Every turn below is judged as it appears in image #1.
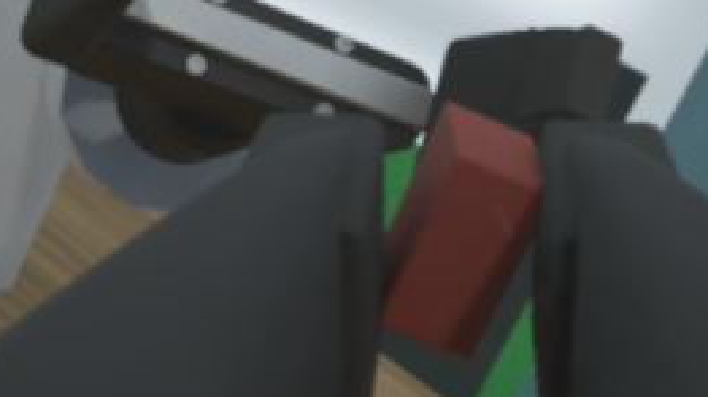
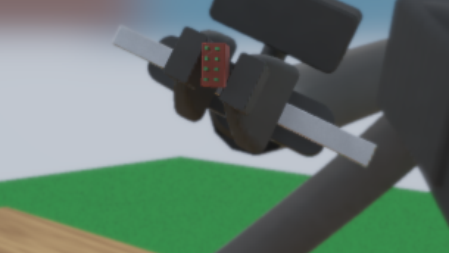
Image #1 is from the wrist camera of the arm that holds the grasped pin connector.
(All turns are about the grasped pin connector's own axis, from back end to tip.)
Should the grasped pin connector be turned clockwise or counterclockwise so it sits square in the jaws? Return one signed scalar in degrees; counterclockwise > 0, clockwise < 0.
23
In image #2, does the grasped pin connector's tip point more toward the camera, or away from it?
Toward
